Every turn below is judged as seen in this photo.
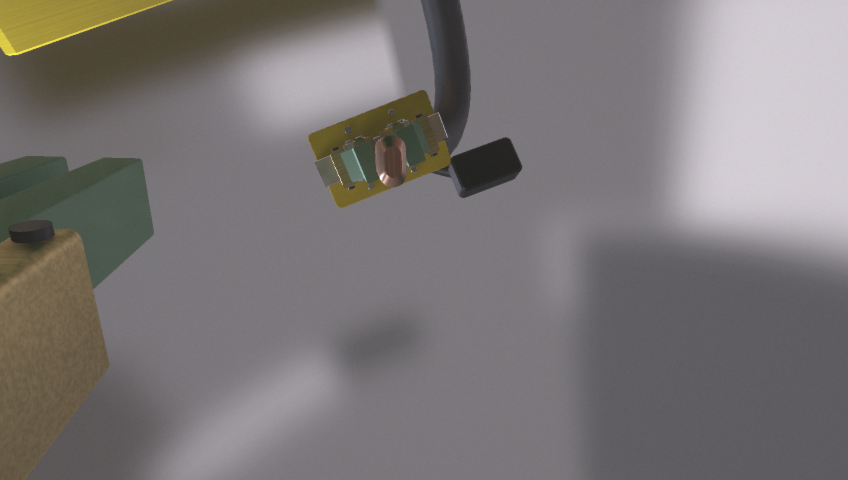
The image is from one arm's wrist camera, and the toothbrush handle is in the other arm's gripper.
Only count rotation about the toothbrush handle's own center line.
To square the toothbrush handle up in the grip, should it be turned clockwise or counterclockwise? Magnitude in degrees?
19 deg counterclockwise
